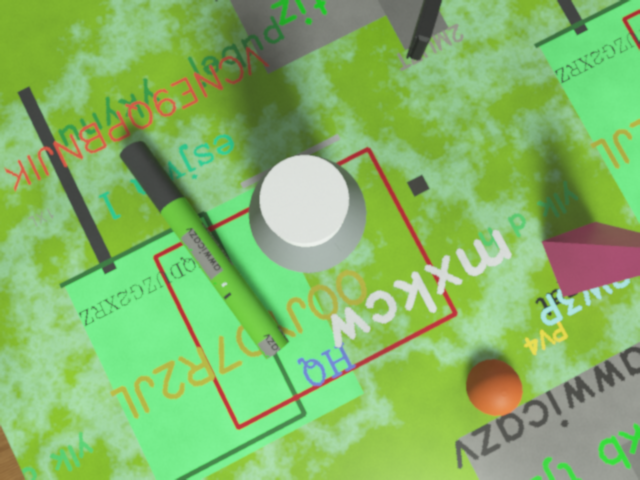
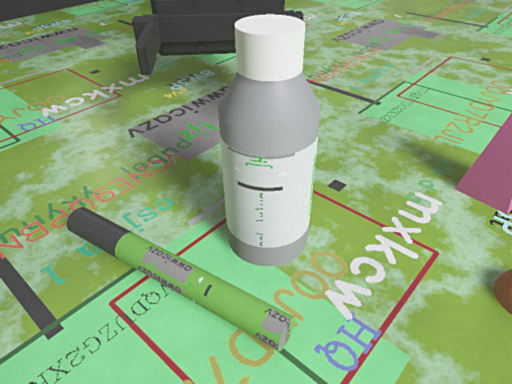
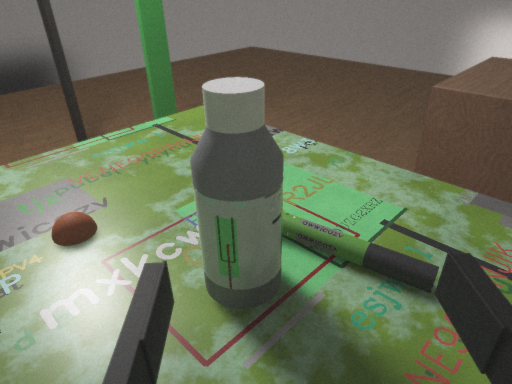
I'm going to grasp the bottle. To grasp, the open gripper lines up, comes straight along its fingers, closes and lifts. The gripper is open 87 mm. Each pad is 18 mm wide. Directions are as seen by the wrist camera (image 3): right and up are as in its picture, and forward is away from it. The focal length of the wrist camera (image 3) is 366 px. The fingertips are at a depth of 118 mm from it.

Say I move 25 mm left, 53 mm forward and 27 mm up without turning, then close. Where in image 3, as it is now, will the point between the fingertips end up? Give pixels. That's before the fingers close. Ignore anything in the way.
(237, 192)

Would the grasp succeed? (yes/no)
no
